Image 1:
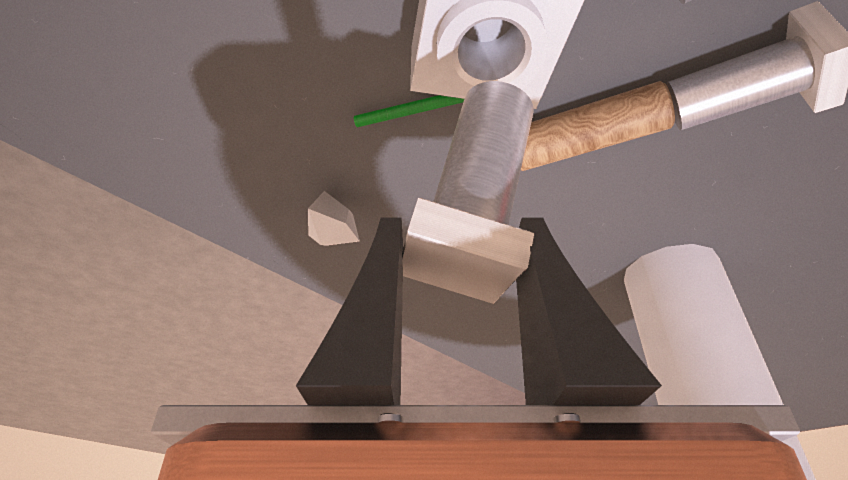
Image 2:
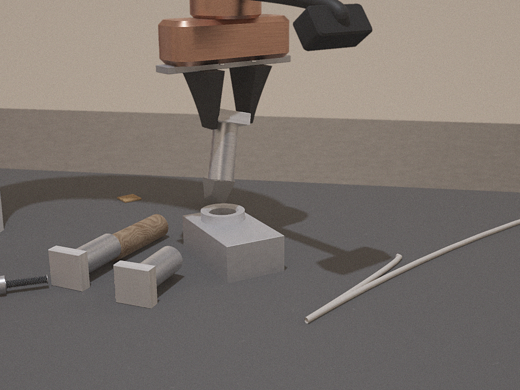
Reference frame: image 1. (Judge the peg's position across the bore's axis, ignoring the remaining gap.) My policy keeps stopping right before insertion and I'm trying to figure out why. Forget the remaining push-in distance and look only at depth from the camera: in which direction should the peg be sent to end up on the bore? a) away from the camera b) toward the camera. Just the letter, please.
b
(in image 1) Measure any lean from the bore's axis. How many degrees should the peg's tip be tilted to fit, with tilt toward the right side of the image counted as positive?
-17°
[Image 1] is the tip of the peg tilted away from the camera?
no
